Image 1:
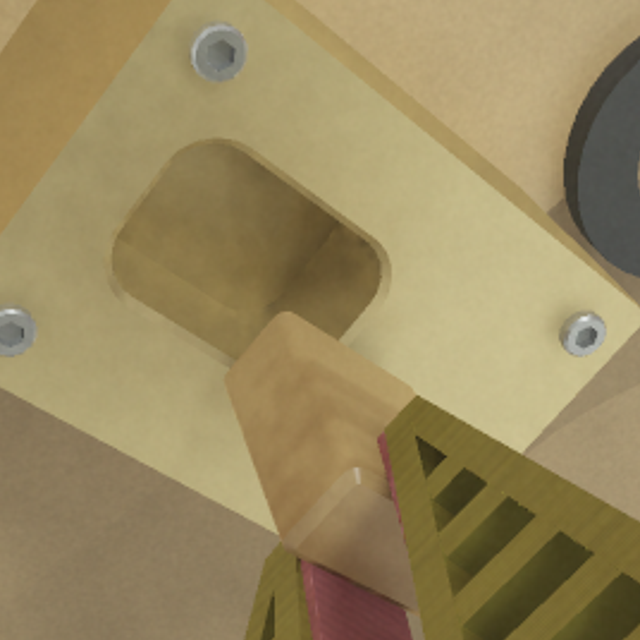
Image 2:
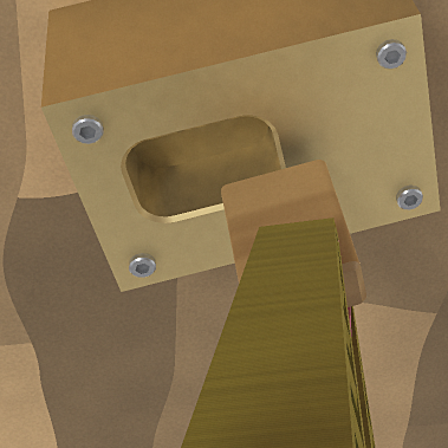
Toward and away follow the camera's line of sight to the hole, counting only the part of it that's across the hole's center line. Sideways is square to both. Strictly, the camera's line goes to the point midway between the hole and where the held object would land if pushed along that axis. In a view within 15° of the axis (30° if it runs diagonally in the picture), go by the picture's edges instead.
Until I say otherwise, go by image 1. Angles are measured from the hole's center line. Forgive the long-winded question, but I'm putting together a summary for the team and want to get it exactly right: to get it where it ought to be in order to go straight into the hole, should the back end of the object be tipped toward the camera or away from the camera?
Toward
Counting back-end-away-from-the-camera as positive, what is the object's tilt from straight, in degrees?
2 degrees
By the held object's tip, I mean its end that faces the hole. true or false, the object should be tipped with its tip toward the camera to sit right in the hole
false
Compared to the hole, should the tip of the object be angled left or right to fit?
Left.
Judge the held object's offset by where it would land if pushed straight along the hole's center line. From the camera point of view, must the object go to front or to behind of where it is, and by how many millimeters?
To front, 11.6 mm
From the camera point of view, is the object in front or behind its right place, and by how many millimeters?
Behind, 11.6 mm
